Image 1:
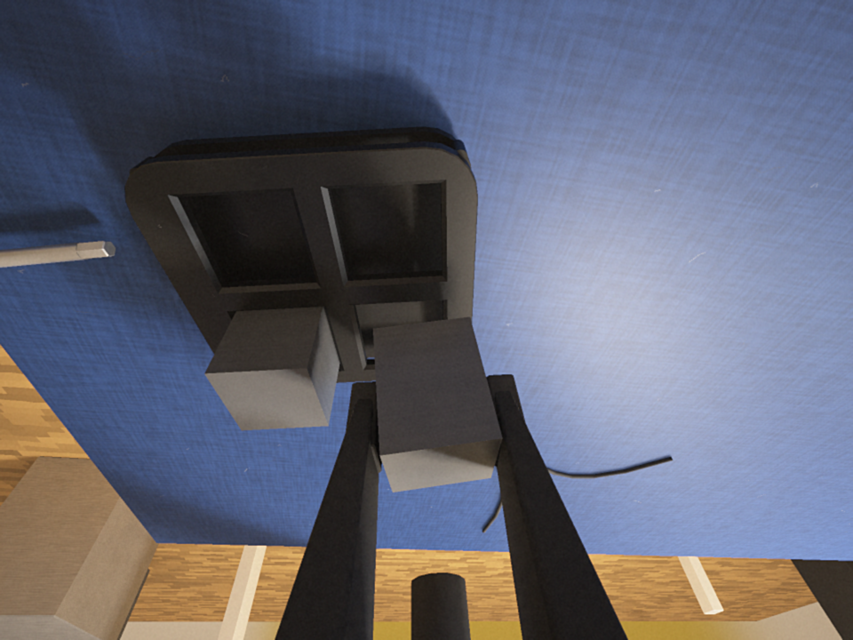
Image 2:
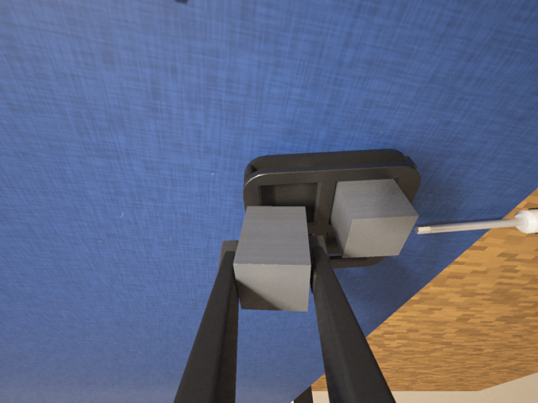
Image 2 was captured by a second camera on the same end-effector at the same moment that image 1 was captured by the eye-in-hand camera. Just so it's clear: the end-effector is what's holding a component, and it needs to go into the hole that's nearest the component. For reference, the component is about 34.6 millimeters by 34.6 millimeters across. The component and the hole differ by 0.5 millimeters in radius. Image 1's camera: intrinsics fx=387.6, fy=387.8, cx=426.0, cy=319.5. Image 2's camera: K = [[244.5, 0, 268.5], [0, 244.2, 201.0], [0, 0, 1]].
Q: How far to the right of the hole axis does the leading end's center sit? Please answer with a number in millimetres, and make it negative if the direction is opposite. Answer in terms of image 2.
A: -10

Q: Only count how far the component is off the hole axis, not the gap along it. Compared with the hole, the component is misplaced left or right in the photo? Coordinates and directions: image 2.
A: Left

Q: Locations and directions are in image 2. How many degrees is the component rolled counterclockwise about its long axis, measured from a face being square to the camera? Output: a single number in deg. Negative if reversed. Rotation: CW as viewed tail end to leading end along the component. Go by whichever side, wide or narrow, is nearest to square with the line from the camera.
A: 4

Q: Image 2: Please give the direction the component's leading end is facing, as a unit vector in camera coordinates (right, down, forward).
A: [0.07, -0.55, 0.83]

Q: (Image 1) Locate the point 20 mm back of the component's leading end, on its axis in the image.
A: (430, 396)

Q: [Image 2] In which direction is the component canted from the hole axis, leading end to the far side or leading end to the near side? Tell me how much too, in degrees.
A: 9° to the far side

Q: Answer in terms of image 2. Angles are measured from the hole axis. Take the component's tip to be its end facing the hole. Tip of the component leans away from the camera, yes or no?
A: Yes

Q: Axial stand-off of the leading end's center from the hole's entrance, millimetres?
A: 14 mm

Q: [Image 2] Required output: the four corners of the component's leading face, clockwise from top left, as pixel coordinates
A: (247, 206), (305, 206), (303, 248), (251, 248)

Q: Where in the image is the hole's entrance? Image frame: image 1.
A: (401, 337)

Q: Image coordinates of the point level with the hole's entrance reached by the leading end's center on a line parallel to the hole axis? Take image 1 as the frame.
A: (422, 326)

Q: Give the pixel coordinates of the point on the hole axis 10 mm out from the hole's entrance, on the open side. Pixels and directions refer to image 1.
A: (401, 354)

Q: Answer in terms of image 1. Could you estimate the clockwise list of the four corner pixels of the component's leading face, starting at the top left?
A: (373, 328), (470, 316), (465, 369), (384, 379)

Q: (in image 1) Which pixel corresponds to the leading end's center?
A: (423, 350)

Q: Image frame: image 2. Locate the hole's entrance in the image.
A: (289, 207)

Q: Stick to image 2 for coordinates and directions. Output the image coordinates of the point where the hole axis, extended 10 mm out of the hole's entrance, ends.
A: (290, 217)

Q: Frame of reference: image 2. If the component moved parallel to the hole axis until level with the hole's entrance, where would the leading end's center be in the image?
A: (275, 213)

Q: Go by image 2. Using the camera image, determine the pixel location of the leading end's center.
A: (276, 228)

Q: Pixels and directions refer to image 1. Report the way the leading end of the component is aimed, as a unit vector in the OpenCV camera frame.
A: [-0.13, -0.76, 0.63]

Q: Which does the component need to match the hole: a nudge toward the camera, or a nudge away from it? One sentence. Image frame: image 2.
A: It needs a nudge toward the camera.

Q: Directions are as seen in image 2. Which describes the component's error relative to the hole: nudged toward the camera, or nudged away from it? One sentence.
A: It's nudged away from the camera.

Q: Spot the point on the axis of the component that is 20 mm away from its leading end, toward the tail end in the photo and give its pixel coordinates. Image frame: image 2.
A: (275, 251)

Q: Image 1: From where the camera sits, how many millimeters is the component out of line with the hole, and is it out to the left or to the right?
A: 9 mm, to the right

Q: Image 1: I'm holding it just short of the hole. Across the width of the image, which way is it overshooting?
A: To the right.
